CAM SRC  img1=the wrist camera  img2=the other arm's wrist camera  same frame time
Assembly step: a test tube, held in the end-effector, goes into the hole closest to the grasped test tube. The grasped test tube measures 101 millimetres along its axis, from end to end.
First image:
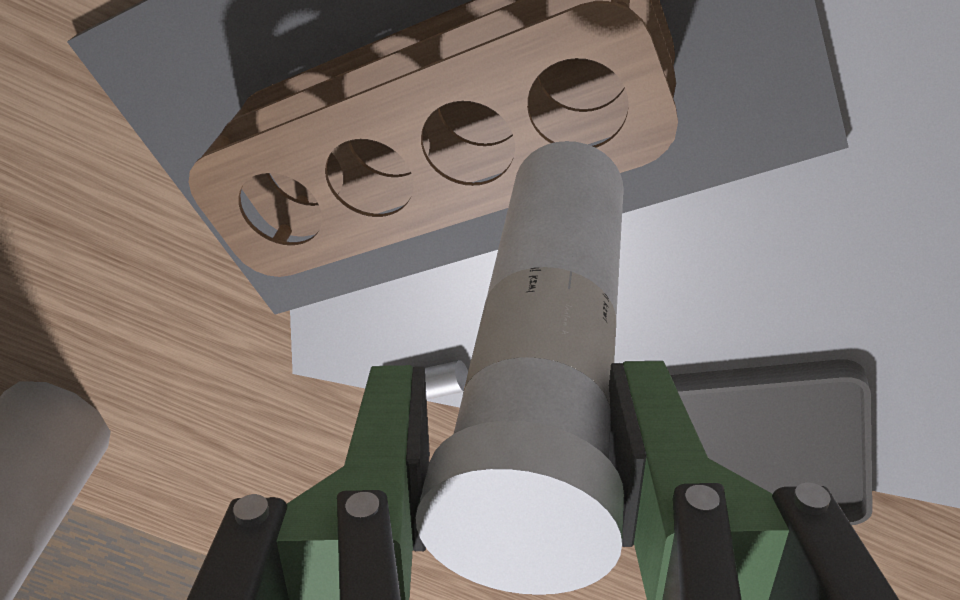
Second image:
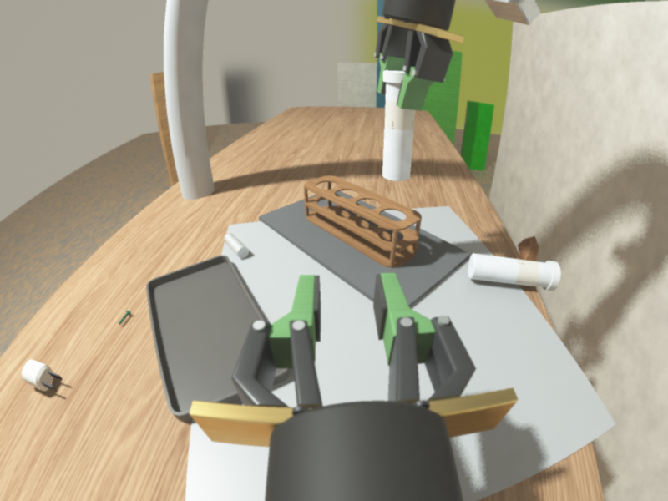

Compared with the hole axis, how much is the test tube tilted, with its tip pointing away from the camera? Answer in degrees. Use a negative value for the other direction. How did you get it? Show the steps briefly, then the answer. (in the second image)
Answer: If it were straight, the test tube would be seen about 69° from end-on
It's seen about 69° from end-on
Its back end leans 69 - 69 = 0°
Final answer: 0

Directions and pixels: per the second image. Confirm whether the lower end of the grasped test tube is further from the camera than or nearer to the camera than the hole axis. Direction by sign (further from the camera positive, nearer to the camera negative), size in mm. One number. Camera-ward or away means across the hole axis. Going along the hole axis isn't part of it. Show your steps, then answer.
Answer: The second image: tip at (396, 176), hole at (392, 214)
The first image: tip at (568, 187), hole at (577, 106)
Let g be the gap along the axis, d the offset away from the second image's camera, and s the offset to the right in the second image
s ≈ 0.2 mm
In the second image it looks 37.1 mm out along the axis: 0.88 g + 0.47 d = 37.1
In the first image it looks 0.9 mm across the axis (right is positive): -0.92 d + 0.39 s = 0.9
Solving: g = 42.6 mm, d = -0.9 mm
Final answer: -0.9
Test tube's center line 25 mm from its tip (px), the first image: (559, 247)
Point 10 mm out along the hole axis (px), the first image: (574, 123)
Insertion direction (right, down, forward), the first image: [0.16, -0.63, 0.76]
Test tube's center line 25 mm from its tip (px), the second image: (397, 152)
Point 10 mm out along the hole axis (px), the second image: (393, 206)
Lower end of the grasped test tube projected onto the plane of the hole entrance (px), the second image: (392, 215)
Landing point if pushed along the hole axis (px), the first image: (580, 107)

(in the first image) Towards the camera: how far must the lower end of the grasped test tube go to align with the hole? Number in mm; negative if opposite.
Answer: 0.2
